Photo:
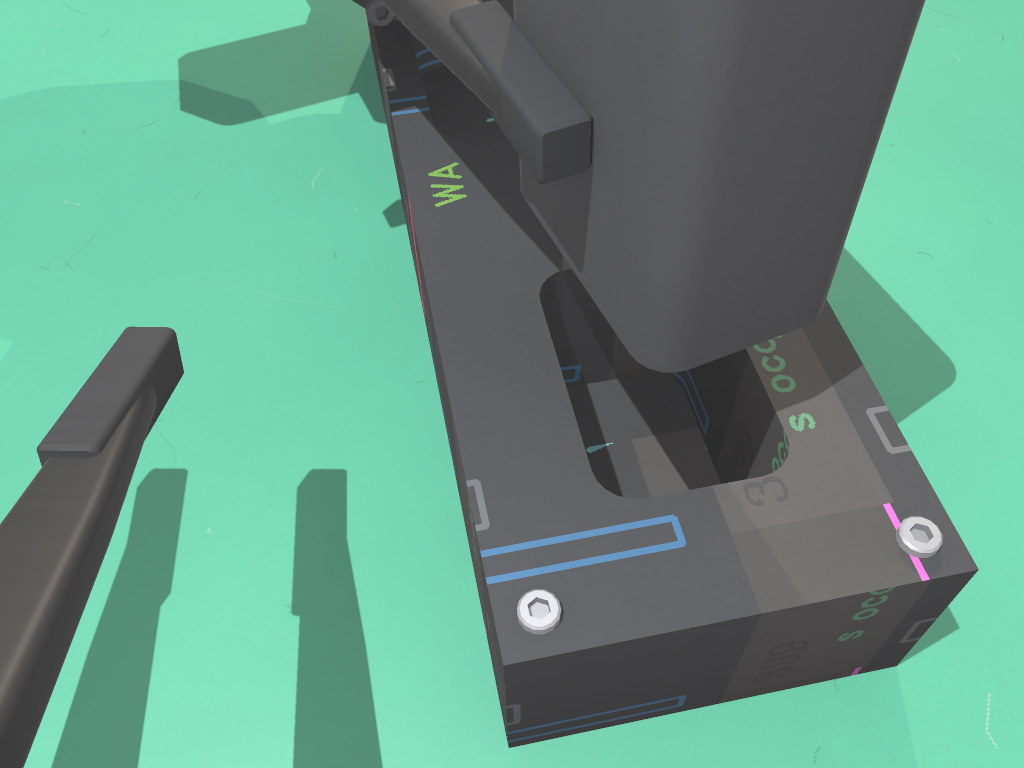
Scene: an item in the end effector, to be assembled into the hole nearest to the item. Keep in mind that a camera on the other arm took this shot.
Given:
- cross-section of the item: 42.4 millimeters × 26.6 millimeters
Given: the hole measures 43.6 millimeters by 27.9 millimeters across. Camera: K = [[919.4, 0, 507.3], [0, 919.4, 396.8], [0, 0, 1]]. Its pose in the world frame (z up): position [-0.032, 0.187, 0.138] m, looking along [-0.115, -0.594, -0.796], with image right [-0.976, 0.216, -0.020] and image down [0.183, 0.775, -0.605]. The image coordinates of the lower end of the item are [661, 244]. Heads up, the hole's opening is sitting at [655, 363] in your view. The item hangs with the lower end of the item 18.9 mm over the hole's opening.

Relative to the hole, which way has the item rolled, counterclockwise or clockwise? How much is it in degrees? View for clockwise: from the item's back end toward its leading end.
counterclockwise, 12°
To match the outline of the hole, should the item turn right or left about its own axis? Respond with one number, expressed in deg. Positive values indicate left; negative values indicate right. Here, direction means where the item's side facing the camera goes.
12
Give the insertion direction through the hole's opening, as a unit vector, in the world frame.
[0.00, 0.00, -1.00]
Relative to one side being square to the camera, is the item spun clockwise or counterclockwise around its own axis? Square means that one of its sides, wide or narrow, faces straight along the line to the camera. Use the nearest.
counterclockwise
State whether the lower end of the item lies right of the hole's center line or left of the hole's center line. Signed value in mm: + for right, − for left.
-2
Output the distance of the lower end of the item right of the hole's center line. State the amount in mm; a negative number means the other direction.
-2
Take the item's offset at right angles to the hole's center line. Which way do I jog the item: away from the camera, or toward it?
toward
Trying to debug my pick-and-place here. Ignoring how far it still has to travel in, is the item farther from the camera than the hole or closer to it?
Farther
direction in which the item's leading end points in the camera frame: [0.04, 0.61, 0.79]
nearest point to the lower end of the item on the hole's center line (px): [671, 272]
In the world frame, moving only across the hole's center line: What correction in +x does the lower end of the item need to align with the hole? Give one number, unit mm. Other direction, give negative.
0
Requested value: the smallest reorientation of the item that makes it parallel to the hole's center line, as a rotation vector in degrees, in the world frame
[-1, -1, 0]
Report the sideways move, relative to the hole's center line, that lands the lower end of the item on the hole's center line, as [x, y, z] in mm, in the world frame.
[0.4, 5.4, 0.0]
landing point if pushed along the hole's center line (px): [647, 336]
